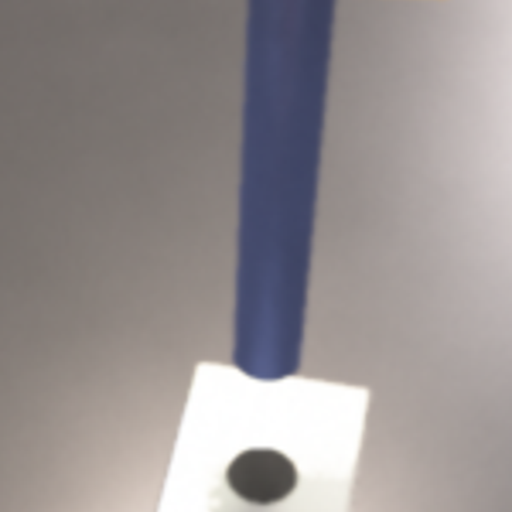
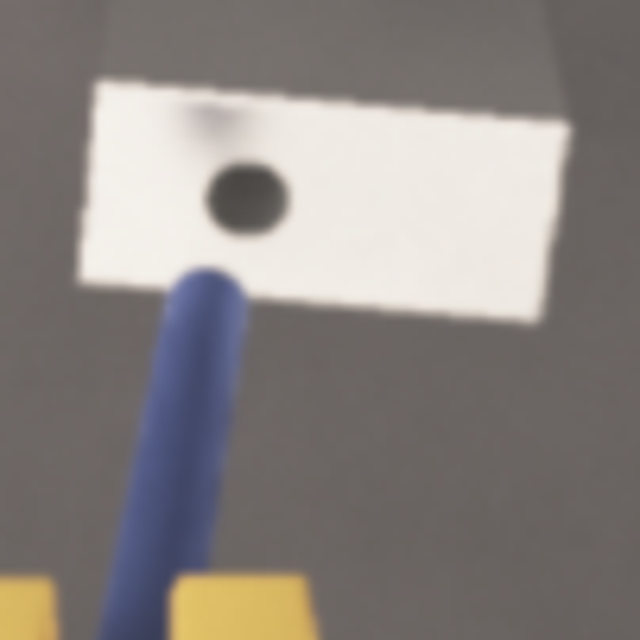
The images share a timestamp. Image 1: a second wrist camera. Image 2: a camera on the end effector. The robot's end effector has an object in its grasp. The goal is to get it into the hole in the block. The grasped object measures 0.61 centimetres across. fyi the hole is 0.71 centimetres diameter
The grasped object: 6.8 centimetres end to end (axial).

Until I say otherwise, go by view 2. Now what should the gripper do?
Swing the object's rear end 5° right, pivoting on its tip. Shift the object 2.9 mm right. Then slide it straight in.
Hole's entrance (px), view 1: (262, 474)
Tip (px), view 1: (266, 359)
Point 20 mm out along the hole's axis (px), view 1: (272, 334)
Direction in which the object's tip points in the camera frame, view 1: [-0.01, 0.63, 0.78]
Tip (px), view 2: (208, 301)
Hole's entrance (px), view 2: (247, 199)
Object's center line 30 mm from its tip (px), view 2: (159, 575)
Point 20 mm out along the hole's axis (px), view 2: (246, 349)
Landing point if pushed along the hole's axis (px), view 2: (211, 203)
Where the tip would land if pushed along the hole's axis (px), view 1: (260, 449)
